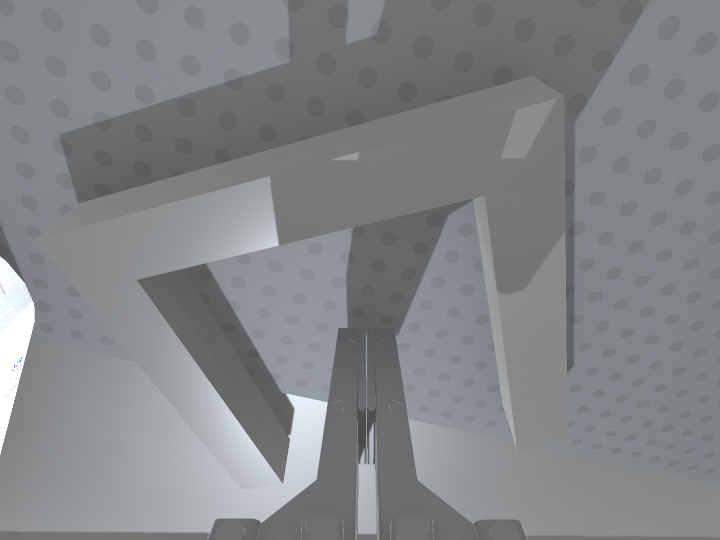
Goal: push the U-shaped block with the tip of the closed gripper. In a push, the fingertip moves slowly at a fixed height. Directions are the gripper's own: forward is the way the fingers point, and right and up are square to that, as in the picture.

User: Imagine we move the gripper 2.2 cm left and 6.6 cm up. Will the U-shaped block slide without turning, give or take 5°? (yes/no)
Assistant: yes

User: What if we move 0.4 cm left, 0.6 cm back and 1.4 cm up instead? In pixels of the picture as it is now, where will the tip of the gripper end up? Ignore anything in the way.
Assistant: [349, 336]

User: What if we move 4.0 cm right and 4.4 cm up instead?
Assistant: [551, 214]

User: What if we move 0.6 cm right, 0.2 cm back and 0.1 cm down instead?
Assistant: [386, 364]

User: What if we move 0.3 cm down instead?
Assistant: [366, 363]
